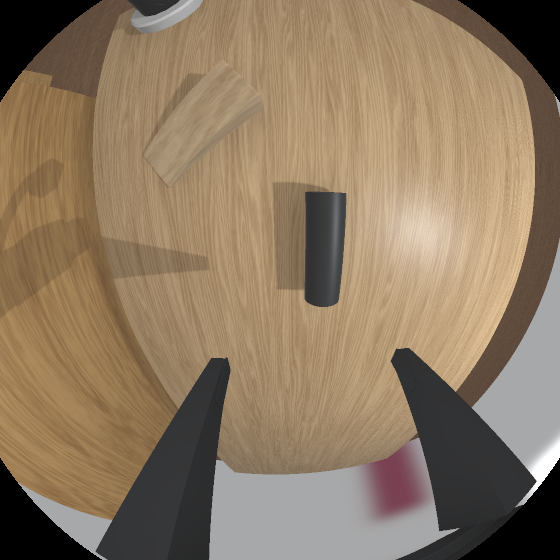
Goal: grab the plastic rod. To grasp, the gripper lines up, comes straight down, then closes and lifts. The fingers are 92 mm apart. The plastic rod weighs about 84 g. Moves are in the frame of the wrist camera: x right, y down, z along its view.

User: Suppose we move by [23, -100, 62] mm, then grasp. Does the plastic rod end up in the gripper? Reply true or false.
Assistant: true

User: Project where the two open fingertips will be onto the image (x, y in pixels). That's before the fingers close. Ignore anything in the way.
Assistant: [275, 212] and [379, 216]

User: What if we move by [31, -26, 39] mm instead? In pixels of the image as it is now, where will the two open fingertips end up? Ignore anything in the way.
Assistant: [286, 306] and [403, 301]

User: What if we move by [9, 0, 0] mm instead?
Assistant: [245, 364] and [405, 353]

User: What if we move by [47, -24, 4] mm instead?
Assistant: [318, 319] and [447, 309]

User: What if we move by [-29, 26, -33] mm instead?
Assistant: [162, 429] and [361, 436]
